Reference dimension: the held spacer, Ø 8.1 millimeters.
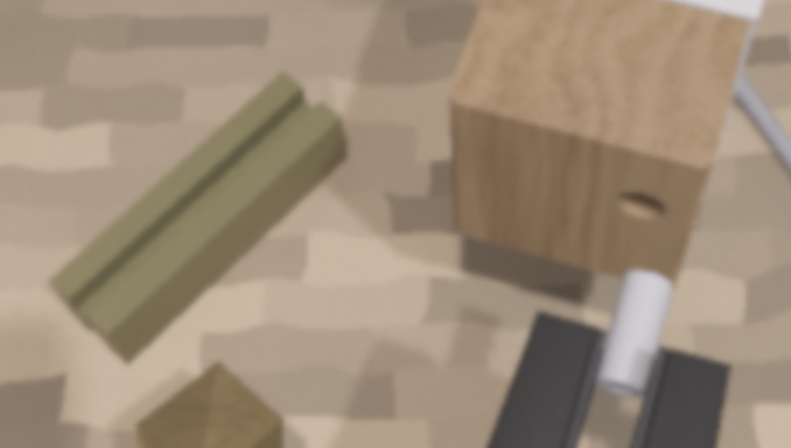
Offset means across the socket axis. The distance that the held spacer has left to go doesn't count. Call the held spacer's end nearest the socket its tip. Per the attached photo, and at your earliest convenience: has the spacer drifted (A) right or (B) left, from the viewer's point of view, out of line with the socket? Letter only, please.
A

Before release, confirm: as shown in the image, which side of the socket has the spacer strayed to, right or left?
Right

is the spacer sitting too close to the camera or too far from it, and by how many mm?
too close to the camera, 6.7 mm

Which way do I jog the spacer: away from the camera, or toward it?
away

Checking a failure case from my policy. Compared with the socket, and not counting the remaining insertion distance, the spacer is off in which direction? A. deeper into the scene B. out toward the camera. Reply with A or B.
B
